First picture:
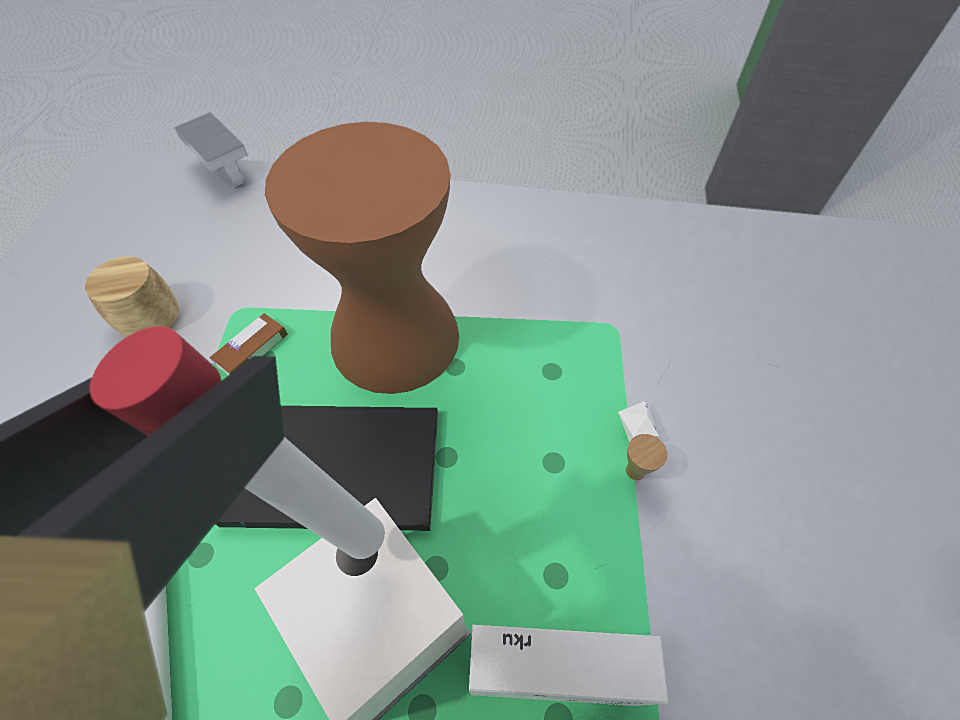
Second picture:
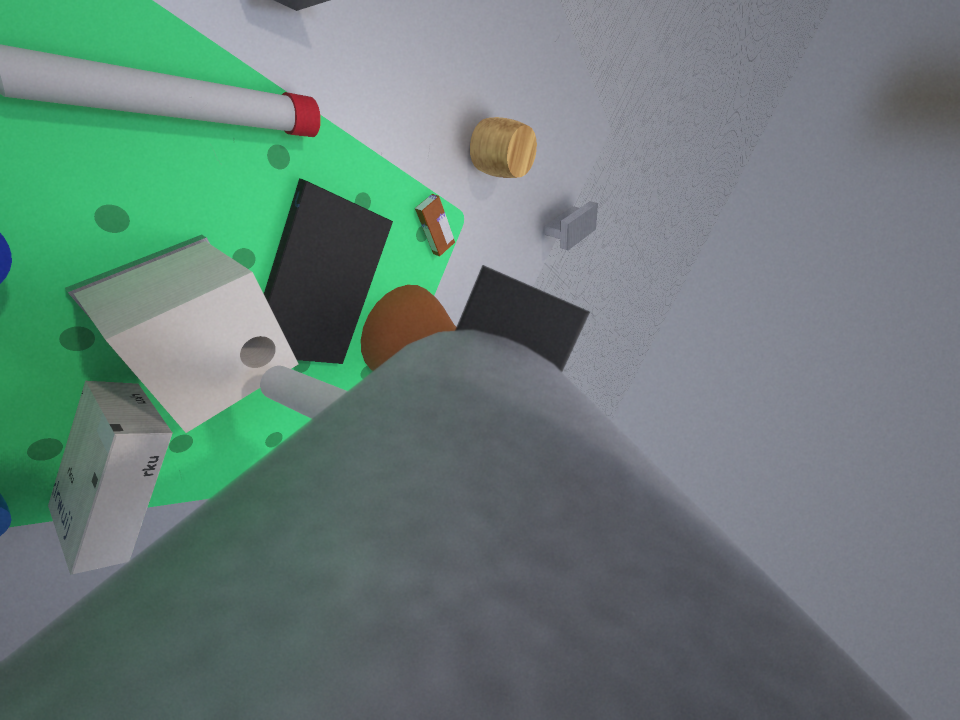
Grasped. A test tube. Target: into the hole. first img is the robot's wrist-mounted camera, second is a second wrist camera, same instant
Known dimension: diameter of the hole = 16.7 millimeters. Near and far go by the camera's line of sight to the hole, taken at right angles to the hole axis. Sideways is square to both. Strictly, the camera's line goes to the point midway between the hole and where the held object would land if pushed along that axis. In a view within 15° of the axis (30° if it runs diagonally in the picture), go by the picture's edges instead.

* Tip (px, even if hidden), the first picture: [365, 537]
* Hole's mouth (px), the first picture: [357, 553]
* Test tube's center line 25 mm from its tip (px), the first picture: [336, 515]
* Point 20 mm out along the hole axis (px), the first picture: [346, 540]
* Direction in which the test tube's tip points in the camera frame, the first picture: [0.21, 0.55, 0.81]
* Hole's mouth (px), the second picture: [258, 352]
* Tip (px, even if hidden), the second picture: [275, 381]
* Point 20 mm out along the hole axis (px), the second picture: [278, 369]
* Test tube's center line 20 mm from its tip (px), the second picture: [300, 392]
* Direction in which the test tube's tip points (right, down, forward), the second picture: [-0.80, -0.21, 0.56]
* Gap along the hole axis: 19 mm
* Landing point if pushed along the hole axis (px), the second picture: [257, 364]
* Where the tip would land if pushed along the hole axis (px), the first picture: [373, 550]

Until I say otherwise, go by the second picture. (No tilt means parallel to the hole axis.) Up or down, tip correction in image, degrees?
Up 10°

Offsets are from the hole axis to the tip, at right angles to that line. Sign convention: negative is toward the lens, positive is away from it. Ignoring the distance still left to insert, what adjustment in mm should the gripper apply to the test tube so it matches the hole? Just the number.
-5

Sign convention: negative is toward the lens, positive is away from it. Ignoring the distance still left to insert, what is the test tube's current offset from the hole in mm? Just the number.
5
